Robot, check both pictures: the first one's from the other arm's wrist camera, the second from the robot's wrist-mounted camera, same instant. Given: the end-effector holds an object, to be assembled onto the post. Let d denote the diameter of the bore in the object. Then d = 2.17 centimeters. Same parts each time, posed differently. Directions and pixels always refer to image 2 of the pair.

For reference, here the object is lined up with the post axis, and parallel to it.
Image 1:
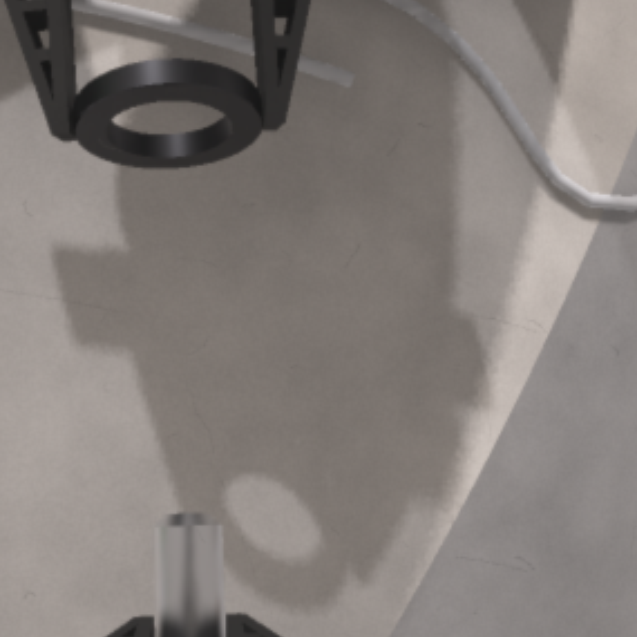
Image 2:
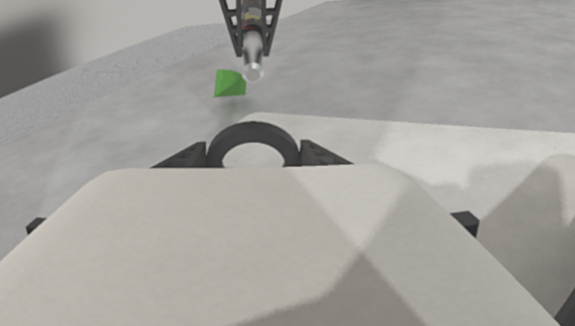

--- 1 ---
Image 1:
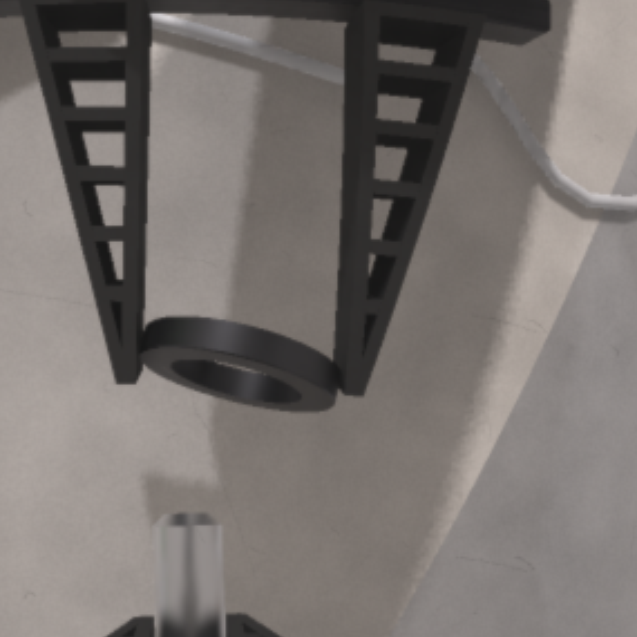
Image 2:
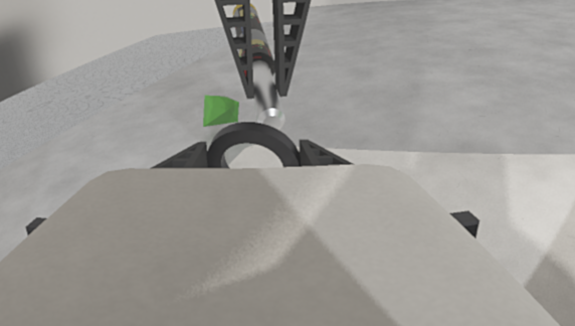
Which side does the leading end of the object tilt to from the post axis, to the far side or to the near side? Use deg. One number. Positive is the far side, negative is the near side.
0

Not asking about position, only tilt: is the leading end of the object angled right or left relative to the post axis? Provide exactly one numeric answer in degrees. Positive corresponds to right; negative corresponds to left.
17

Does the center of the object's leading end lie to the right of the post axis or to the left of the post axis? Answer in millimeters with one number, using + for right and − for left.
-8.8

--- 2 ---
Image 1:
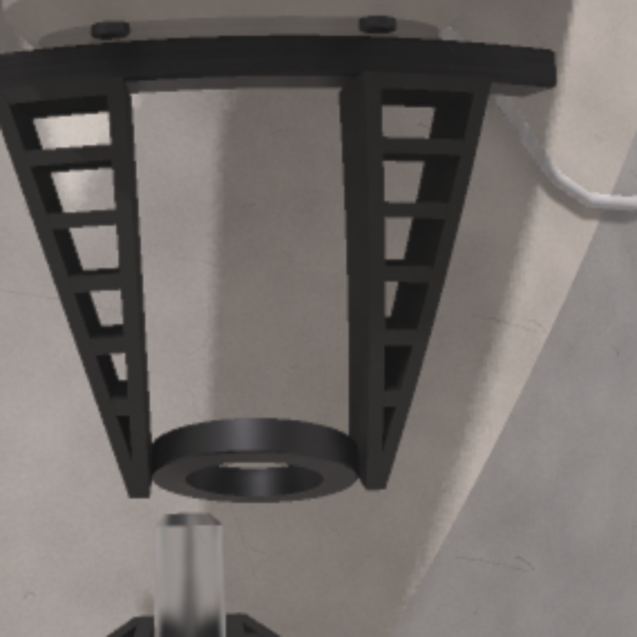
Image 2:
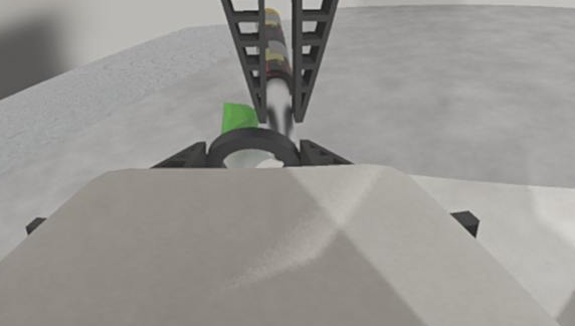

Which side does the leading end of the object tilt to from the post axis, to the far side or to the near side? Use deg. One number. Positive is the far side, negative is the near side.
-10

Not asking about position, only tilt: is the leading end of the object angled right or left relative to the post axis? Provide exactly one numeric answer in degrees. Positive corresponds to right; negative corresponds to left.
3

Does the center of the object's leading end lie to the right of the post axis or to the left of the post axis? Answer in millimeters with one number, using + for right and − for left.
-10.7
